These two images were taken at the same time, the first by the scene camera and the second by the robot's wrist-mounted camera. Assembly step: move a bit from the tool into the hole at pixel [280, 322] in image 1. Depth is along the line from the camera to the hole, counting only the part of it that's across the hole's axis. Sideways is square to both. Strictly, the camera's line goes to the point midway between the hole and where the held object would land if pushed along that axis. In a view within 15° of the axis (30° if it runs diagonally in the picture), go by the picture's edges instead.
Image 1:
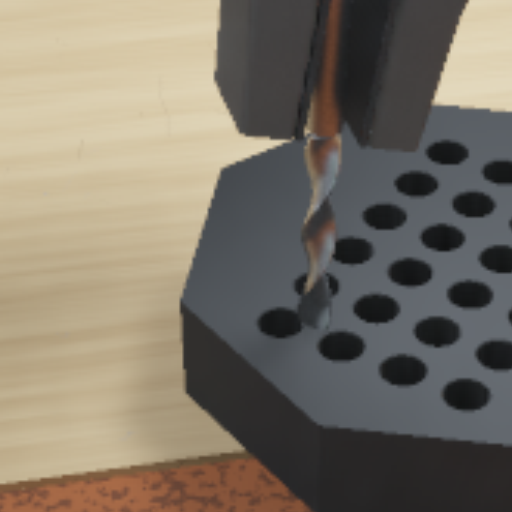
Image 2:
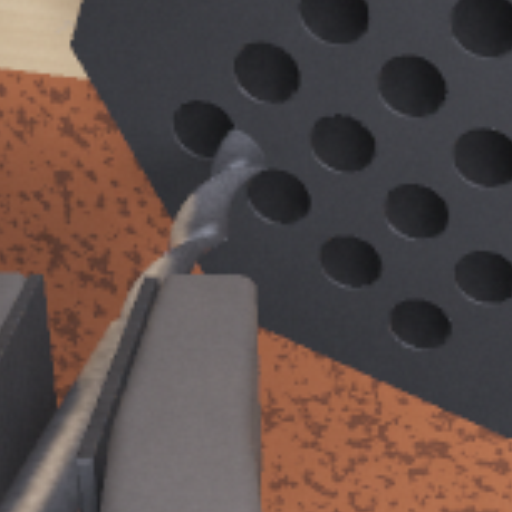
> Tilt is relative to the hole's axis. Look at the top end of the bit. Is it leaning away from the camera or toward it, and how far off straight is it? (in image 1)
Away from the camera, 3 degrees
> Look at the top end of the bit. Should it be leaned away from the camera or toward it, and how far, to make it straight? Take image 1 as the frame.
Toward the camera, 3 degrees
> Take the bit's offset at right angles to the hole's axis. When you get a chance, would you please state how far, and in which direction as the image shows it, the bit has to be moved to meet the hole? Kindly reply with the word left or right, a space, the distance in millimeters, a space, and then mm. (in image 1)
left 5.5 mm
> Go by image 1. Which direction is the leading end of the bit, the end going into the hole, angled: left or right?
left
